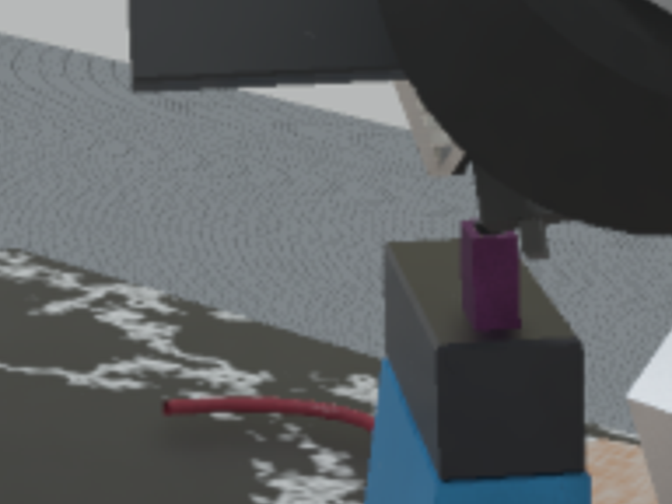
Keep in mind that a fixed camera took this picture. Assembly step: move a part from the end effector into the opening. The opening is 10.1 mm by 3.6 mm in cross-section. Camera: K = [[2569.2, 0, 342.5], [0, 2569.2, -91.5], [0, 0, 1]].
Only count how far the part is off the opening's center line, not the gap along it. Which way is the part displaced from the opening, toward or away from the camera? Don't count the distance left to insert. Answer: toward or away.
toward

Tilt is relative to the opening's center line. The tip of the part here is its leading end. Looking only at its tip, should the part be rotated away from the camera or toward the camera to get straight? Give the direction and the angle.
Away from the camera, 19°

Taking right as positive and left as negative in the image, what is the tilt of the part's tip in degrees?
7°

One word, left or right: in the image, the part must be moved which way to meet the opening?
left
